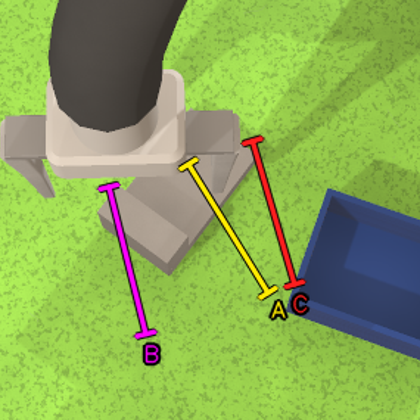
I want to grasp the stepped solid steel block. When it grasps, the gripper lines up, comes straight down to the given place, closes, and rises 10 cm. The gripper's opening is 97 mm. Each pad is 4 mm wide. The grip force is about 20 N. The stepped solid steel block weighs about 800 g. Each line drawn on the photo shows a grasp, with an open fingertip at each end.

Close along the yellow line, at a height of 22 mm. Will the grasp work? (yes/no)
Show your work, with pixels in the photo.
Open fingertips: [188, 164] and [268, 292]
Way in: clear.
Between the pads: nothing. They close 8 mm short of it.
Answer: no
